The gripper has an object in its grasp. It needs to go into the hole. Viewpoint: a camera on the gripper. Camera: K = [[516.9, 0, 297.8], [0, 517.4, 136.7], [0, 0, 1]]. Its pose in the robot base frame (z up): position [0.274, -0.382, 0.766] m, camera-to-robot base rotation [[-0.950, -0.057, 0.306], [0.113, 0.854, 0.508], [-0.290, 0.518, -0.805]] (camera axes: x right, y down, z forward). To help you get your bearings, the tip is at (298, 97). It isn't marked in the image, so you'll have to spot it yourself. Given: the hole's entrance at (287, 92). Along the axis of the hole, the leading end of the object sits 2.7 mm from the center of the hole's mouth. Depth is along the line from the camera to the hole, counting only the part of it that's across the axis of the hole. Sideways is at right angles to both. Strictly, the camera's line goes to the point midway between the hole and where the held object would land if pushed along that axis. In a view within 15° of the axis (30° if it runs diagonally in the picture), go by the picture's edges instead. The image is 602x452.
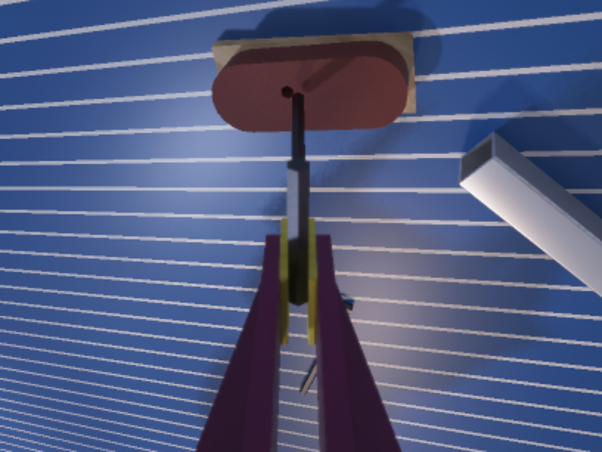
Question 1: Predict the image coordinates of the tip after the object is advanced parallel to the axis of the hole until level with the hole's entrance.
(300, 93)

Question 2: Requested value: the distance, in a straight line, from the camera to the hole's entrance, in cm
15.8 cm

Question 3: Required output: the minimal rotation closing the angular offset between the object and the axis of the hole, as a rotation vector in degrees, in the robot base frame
[0, 12, 0]

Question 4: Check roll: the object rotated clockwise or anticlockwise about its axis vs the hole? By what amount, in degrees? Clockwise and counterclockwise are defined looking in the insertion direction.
Can't tell exactly from this view: probably between 26.0° clockwise and 5.0° anticlockwise. I'd look again from closer, or from another side.

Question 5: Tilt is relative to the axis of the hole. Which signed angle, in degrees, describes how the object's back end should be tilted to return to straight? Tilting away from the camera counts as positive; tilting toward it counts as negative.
+5.6°

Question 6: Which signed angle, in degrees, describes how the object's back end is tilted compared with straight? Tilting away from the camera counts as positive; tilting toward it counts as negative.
-5.6°

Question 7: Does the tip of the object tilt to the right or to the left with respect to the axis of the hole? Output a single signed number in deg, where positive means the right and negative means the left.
-10.5

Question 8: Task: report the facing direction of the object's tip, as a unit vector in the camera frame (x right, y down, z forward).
[0.00, -0.51, 0.86]

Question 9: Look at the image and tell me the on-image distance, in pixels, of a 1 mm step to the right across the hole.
3.3

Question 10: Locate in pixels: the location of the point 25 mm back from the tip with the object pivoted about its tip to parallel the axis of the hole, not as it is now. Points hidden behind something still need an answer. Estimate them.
(278, 141)
